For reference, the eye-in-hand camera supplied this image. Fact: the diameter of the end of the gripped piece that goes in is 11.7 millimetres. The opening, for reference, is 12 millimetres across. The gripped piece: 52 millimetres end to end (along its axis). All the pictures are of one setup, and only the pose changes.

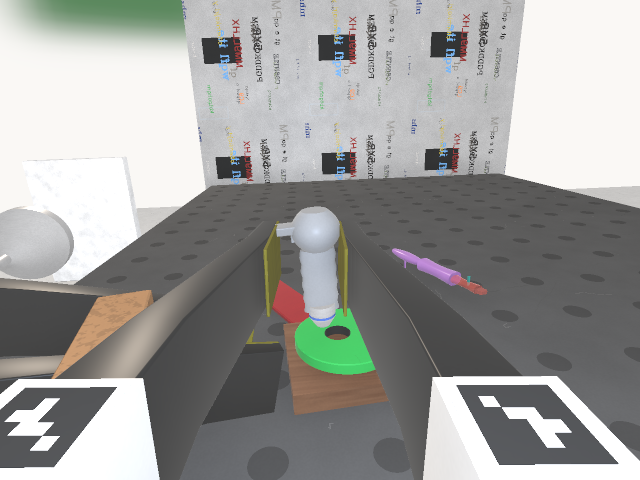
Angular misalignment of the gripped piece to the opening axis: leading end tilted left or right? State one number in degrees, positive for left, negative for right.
-2
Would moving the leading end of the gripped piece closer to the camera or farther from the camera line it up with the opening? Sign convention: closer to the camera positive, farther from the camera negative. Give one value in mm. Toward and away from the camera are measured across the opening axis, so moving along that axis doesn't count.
-2.6
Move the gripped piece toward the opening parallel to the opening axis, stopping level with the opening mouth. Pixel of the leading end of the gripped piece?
[323, 336]
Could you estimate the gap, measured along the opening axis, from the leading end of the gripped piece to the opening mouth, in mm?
6.3 mm

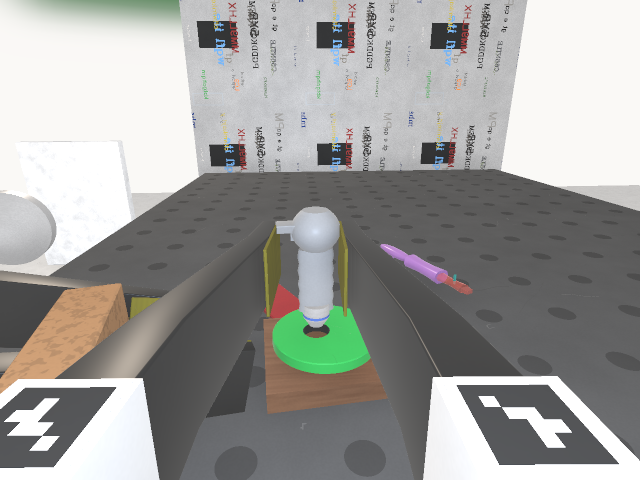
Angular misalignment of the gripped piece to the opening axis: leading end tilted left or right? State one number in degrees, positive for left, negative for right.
0
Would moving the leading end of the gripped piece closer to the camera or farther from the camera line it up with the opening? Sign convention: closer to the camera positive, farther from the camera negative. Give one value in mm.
-0.1
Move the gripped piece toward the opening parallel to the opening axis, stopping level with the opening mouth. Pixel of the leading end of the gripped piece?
[316, 330]
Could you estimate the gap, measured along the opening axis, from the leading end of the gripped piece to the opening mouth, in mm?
3.3 mm

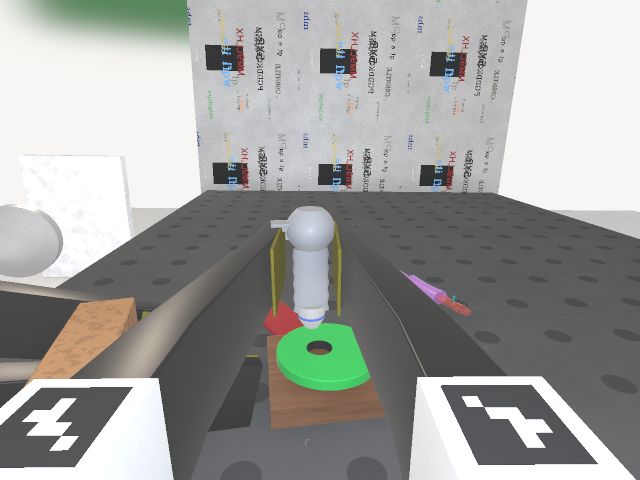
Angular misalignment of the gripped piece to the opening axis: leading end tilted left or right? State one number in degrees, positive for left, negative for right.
-1
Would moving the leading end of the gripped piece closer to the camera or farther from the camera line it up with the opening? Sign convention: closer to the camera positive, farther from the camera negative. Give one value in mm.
-3.4
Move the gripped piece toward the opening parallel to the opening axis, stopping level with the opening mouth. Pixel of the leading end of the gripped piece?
[311, 351]
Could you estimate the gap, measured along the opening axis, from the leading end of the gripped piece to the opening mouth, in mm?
13.2 mm

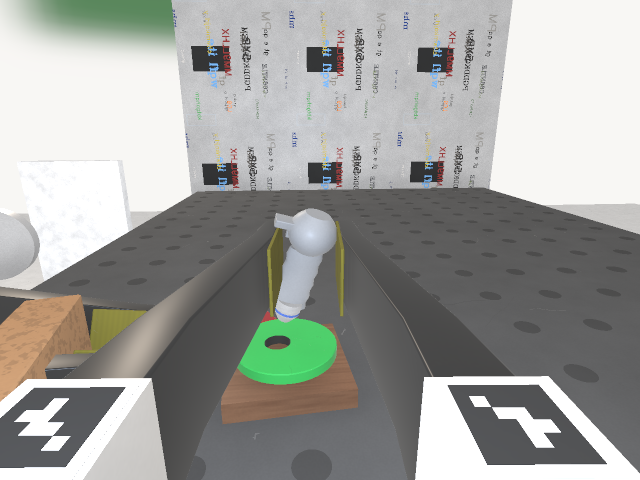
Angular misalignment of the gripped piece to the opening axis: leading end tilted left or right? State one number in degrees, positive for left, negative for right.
+17
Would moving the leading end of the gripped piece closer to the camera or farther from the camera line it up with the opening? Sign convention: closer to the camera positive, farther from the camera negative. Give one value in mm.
+0.5
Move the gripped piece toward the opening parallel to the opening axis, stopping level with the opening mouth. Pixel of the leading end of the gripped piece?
[284, 341]
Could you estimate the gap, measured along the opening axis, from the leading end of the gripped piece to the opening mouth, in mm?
11.8 mm

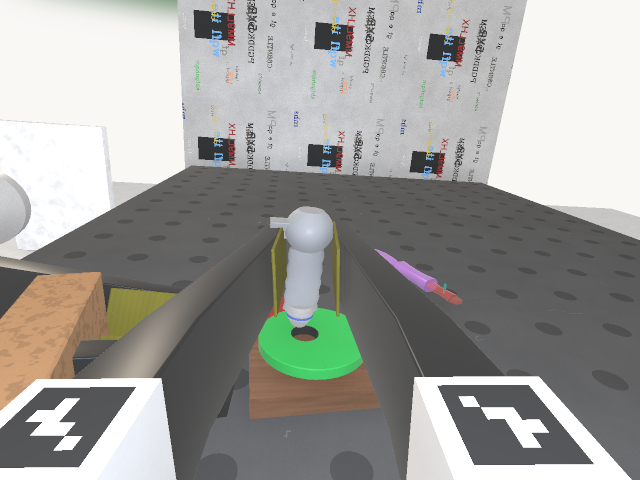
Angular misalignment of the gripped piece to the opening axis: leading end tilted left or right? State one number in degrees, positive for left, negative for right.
+3
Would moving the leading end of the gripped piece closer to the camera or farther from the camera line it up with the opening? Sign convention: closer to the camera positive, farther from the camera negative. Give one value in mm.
+6.0
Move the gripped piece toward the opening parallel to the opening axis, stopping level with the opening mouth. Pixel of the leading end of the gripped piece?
[298, 325]
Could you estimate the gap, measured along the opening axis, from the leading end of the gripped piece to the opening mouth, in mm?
0.8 mm
